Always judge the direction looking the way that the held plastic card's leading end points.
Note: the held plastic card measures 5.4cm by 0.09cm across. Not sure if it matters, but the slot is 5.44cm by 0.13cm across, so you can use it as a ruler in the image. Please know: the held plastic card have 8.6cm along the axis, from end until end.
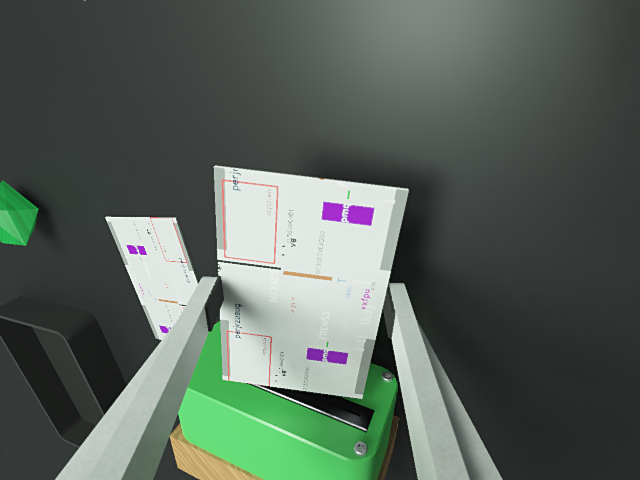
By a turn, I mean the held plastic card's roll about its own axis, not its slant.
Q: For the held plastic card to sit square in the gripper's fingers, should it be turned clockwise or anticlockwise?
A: Anticlockwise
